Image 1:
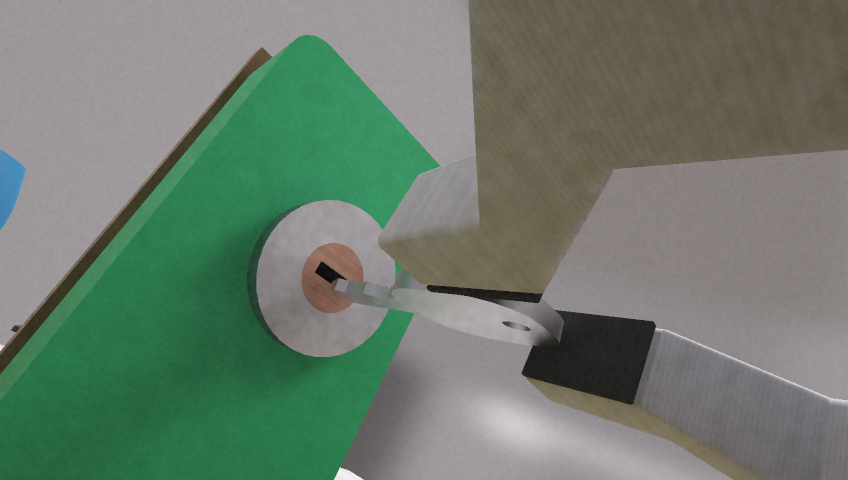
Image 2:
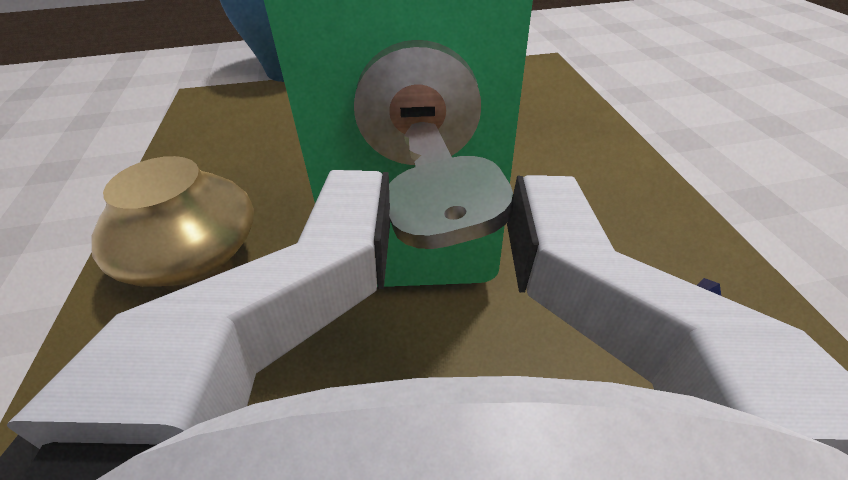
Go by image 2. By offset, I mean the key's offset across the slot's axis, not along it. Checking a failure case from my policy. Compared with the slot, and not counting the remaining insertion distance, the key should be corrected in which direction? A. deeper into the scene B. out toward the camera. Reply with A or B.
B

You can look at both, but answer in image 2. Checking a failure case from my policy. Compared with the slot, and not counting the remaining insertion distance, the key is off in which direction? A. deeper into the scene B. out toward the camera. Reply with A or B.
A

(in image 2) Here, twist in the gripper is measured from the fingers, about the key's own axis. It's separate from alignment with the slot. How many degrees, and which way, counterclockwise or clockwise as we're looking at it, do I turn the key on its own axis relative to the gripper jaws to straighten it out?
12 degrees clockwise

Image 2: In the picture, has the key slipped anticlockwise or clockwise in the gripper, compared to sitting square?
anticlockwise

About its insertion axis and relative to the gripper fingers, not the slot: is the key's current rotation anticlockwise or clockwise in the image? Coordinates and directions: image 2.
anticlockwise

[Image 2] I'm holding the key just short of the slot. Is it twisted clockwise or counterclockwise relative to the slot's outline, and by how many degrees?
Counterclockwise, 8 degrees.

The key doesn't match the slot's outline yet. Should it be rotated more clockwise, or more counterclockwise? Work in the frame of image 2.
It should be rotated more clockwise.

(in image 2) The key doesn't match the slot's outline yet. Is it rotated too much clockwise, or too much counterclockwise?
It's rotated too much counterclockwise.

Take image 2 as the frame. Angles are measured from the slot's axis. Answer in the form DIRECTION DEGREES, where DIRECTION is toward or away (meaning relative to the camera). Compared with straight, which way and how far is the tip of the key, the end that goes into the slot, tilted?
away 4

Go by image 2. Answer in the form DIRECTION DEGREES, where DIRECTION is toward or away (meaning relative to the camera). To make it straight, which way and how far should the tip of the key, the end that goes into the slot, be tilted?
toward 4

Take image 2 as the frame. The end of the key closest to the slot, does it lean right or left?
It leans left.

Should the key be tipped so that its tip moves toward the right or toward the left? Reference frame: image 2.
Its tip should move toward the right.

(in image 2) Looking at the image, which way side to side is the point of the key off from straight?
Left
